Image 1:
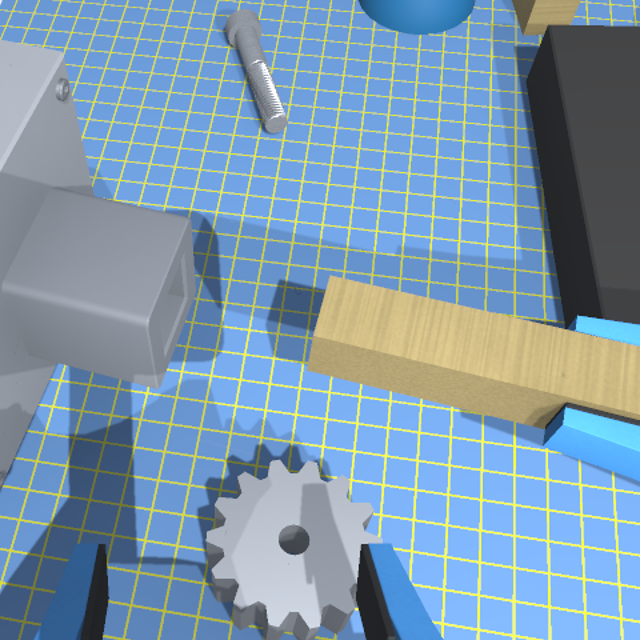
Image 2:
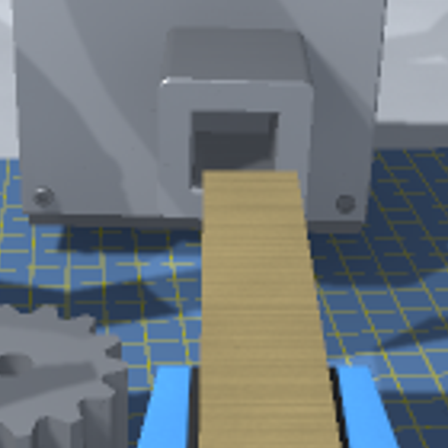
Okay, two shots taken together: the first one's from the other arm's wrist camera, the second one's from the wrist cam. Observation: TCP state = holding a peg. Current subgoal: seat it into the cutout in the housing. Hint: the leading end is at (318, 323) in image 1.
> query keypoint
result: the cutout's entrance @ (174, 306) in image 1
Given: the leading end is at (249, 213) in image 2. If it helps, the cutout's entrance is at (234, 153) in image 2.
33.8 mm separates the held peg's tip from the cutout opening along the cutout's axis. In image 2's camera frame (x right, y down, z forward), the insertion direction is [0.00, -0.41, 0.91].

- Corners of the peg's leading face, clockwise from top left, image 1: (329, 275), (322, 313), (306, 370), (313, 335)
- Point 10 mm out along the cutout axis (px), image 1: (214, 316)
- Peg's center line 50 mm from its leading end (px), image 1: (543, 377)
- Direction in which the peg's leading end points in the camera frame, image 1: [-0.96, -0.25, 0.15]
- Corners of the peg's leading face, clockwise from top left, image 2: (203, 171), (297, 171), (294, 253), (204, 253)
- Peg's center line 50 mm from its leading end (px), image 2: (261, 388)
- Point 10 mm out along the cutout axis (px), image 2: (235, 174)
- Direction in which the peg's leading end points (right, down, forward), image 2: [-0.01, -0.43, 0.90]
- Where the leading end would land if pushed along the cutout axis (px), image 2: (246, 136)
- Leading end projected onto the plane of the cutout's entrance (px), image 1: (176, 289)
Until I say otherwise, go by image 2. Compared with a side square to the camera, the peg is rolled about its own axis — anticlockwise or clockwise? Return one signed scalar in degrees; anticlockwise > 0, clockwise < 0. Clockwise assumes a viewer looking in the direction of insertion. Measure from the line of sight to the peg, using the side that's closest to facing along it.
-4
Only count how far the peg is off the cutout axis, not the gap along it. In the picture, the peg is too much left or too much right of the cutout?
Too much right
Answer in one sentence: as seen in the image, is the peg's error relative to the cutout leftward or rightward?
Its error is rightward.
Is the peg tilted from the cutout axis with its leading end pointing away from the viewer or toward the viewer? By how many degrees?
Toward, 1°
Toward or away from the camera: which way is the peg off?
Toward the camera
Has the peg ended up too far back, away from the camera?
No
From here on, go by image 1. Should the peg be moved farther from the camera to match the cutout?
Yes
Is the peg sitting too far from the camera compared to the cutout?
No
